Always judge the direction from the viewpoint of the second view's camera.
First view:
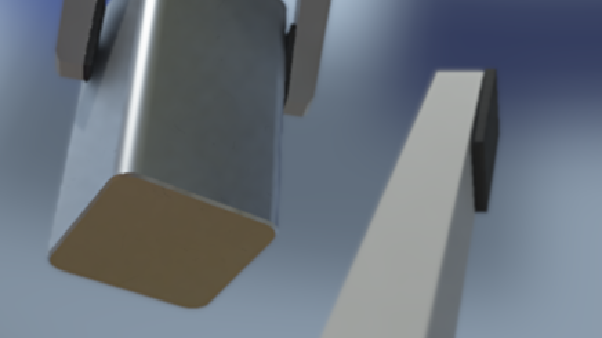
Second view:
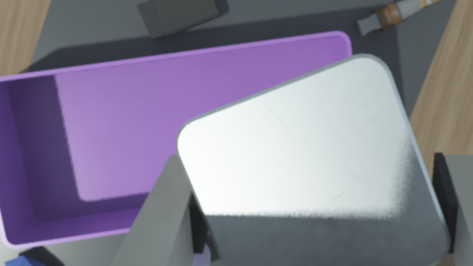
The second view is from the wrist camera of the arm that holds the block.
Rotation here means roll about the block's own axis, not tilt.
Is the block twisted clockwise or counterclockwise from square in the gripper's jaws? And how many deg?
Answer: counterclockwise, 21°
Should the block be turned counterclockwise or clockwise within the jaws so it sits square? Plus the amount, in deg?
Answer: clockwise, 21°
